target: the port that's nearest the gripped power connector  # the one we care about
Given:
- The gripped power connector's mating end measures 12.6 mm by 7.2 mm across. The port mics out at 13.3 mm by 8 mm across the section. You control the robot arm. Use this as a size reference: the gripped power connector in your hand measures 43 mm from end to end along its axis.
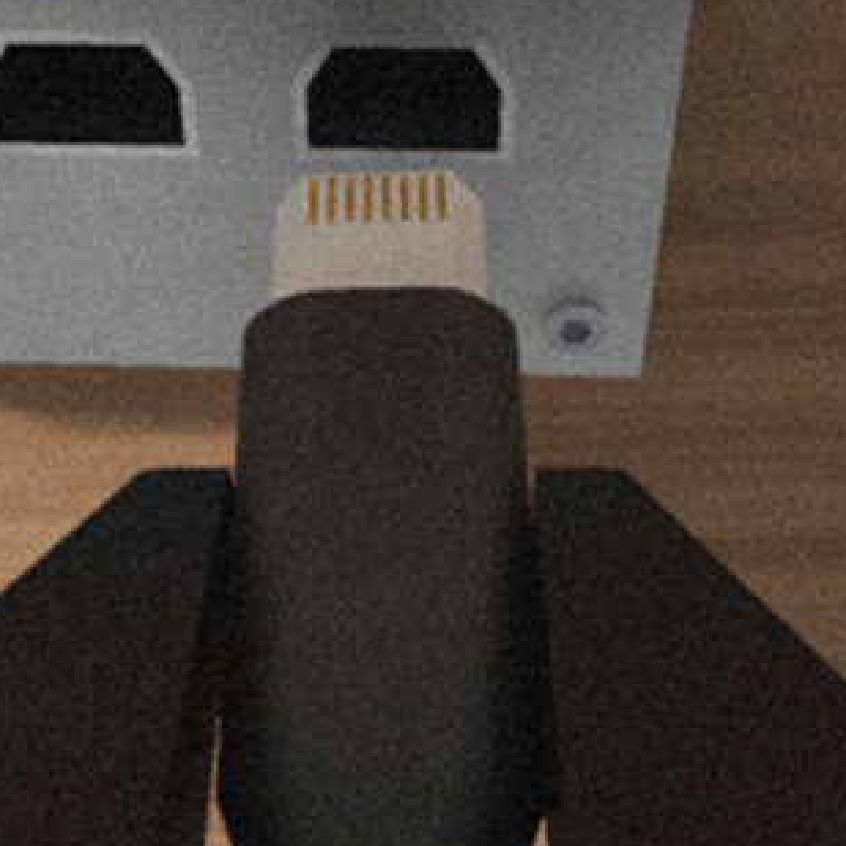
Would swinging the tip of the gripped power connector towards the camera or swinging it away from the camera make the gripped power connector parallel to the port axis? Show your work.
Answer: Tip at [379, 209]
30 mm back along its center line: [381, 666]
If it were straight, that would be at [348, 580]
The difference has a component of 100.3 px away from the camera
At about 13.38 px/mm, that's 100.3 / 13.38 = 7.5 mm
Its rear end leans asin(7.5 / 30) = 14° that way, so its tip points towards the camera
Answer: Away
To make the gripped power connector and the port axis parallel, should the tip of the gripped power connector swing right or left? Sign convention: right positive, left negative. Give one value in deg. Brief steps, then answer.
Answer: Tip at [379, 209]
30 mm back along its center line: [381, 666]
If it were straight, that would be at [348, 580]
The difference has a component of 40.0 px right
At about 20.79 px/mm, that's 40.0 / 20.79 = 1.9 mm
Its rear end leans asin(1.9 / 30) = 4° that way, so its tip points left
Answer: 4
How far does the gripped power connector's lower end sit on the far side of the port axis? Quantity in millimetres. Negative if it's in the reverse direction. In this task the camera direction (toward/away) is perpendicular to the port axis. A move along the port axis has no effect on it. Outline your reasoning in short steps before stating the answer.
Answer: Tip at [379, 209], port at [403, 99]
Gap along the axis ≈ 12.3 mm
Pushed straight in, it lands at [387, 106]
Its miss has a component of 7.8 px away from the camera
Scale that way ≈ 12.85 px/mm
Offset = 7.8 / 12.85 = 0.6 mm
Answer: 0.6
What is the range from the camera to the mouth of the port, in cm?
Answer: 10.1 cm
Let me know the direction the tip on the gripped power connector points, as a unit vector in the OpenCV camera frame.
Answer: [0.00, -0.82, 0.57]
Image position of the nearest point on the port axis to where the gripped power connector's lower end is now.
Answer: [396, 202]
